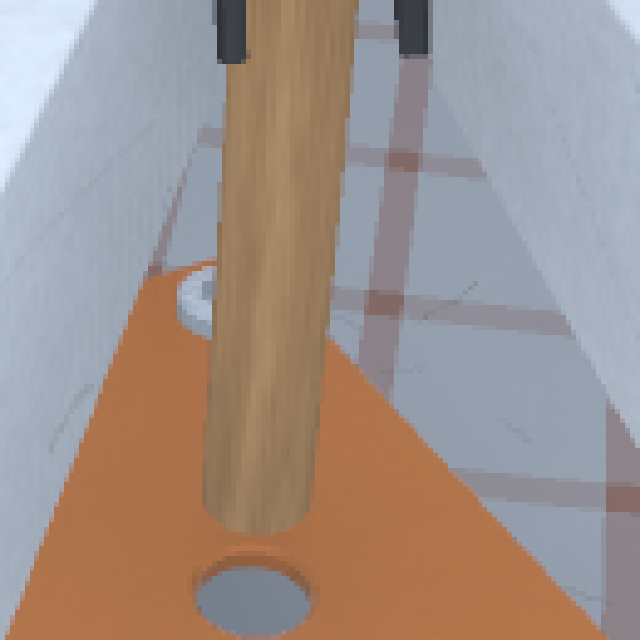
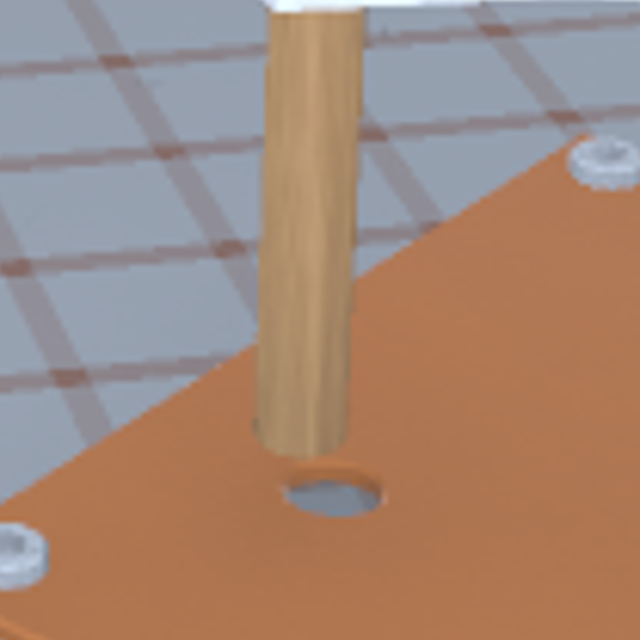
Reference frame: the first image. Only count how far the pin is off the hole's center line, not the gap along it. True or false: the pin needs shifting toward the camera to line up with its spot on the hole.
True
